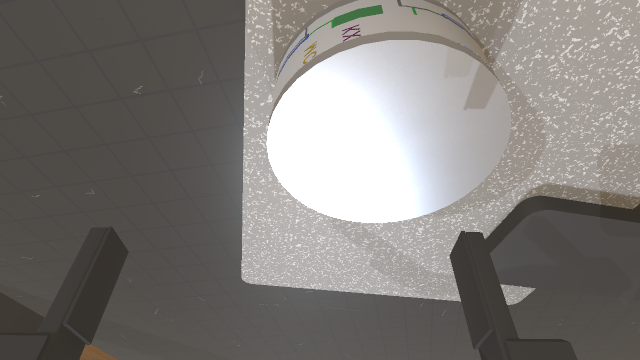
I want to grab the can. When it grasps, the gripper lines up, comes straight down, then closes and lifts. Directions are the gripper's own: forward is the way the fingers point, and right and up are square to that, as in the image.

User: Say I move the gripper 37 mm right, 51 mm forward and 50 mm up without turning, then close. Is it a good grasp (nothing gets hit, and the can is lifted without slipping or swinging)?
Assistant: No

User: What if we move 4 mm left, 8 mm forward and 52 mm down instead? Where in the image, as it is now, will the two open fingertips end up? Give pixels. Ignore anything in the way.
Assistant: (163, 292) and (408, 295)

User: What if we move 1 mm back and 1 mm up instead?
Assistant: (118, 240) and (456, 244)

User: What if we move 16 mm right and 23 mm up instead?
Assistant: (149, 192) and (537, 197)

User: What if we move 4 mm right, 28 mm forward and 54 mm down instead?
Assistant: (194, 253) and (418, 256)
